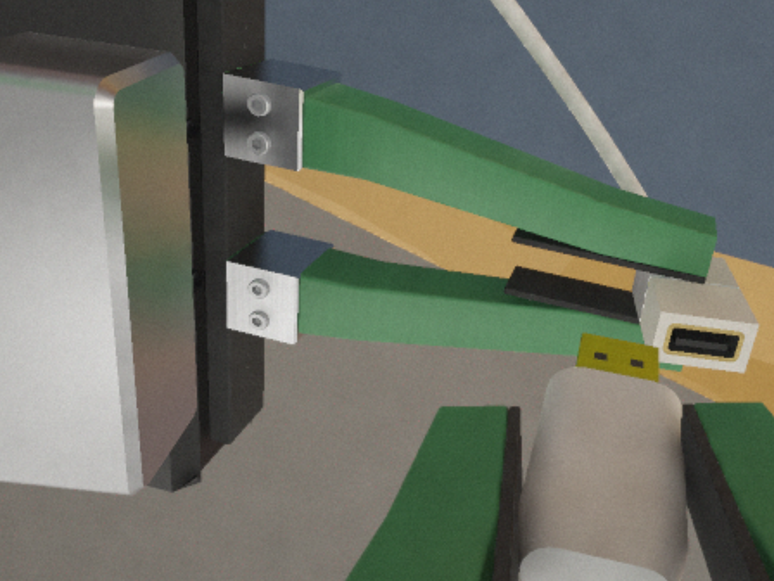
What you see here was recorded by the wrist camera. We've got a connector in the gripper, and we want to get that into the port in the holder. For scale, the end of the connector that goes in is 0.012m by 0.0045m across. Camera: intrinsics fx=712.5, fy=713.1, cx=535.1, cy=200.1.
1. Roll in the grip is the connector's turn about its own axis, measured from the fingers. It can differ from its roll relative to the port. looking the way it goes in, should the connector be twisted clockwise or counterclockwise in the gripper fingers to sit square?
counterclockwise

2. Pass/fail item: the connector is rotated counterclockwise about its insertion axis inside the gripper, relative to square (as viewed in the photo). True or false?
False

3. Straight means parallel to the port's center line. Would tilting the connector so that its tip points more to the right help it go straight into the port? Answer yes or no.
no

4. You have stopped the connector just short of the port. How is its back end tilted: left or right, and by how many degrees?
Left, 8°

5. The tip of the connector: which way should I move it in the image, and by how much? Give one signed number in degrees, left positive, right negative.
8°

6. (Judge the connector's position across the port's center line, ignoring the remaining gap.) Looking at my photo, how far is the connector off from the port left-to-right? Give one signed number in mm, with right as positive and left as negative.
-13.9 mm

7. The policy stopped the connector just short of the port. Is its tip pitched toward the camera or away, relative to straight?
Its tip is pitched away from the camera.

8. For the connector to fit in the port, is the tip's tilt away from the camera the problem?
Yes

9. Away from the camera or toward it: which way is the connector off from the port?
toward
